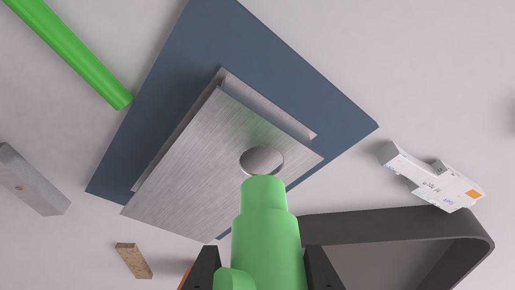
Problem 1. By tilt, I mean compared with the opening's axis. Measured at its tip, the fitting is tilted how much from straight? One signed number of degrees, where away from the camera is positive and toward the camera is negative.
-6°
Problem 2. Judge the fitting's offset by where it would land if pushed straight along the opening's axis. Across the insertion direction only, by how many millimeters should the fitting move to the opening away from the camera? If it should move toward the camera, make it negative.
-2.8 mm
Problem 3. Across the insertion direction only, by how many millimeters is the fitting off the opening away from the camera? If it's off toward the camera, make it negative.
+2.8 mm
